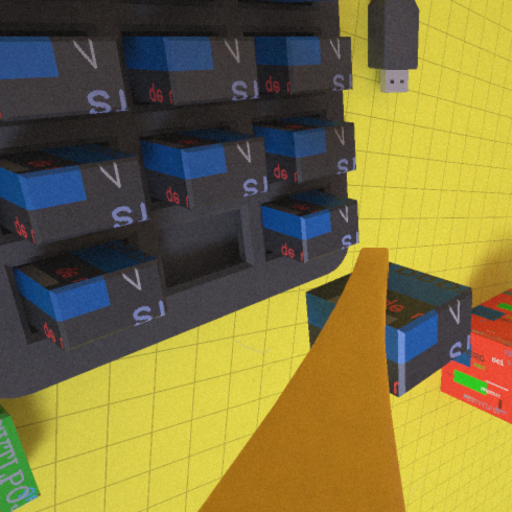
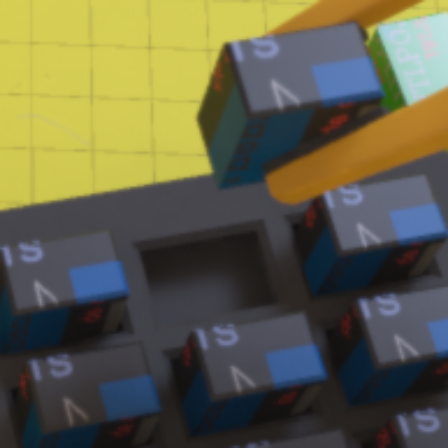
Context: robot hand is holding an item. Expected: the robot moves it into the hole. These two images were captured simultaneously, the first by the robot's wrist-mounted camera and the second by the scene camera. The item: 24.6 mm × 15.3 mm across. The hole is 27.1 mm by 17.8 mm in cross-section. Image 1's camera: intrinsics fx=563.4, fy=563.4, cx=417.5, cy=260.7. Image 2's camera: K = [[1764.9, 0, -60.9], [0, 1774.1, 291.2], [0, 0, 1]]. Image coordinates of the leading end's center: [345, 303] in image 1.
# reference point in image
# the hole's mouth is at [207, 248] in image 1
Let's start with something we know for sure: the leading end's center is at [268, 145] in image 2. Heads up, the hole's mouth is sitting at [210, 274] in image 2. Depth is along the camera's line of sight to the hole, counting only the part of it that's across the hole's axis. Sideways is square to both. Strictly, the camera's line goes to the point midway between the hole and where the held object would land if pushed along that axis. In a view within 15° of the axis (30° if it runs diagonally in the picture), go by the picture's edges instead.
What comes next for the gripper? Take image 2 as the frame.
It's lined up and straight, so guide it straight in.
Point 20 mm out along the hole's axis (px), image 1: [247, 264]
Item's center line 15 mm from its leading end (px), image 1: [392, 322]
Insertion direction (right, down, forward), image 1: [-0.77, -0.23, 0.59]
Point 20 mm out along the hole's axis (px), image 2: [228, 234]
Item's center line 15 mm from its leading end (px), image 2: [287, 105]
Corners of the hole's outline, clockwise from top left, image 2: [139, 248], [258, 227], [281, 300], [160, 322]
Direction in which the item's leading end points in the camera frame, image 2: [-0.05, 0.40, 0.92]
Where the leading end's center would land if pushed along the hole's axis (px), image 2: [210, 274]
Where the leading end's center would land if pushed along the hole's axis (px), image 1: [207, 248]
